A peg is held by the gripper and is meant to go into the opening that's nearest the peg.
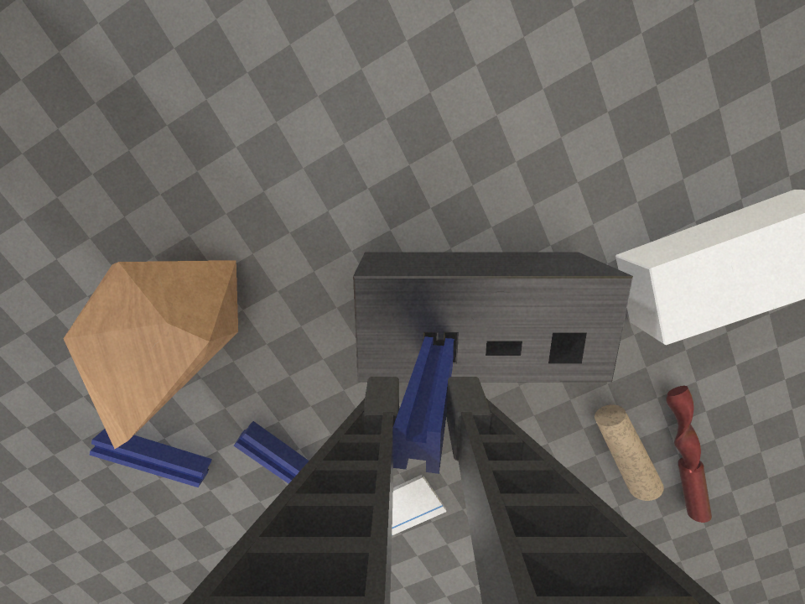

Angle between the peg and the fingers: 11 degrees
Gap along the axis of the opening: 2.1 mm
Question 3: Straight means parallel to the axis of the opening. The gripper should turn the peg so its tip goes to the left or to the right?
So the tip goes to the left.
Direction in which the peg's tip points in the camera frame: [0.18, -0.26, 0.95]
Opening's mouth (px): x=440, y=348
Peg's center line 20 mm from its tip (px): x=432, y=381
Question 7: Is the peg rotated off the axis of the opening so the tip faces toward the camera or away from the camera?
Away
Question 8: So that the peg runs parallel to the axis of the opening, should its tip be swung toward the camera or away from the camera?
Toward
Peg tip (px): x=438, y=351
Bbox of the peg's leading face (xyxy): [424, 337, 453, 365]
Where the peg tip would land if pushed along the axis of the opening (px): x=438, y=348
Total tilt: 11 degrees
